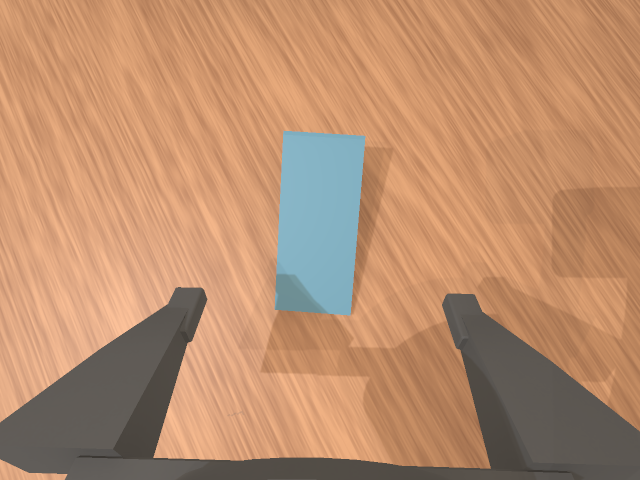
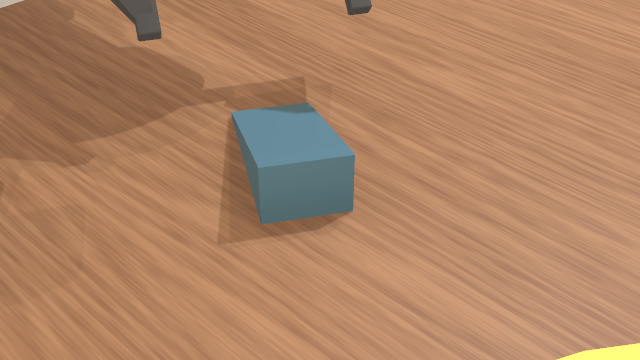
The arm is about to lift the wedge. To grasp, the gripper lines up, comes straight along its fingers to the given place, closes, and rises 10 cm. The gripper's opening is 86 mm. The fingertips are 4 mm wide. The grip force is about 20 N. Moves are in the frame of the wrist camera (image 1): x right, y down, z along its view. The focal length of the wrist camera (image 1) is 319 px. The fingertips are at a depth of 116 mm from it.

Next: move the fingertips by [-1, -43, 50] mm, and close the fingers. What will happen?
It's held firmly, and lifts cleanly.
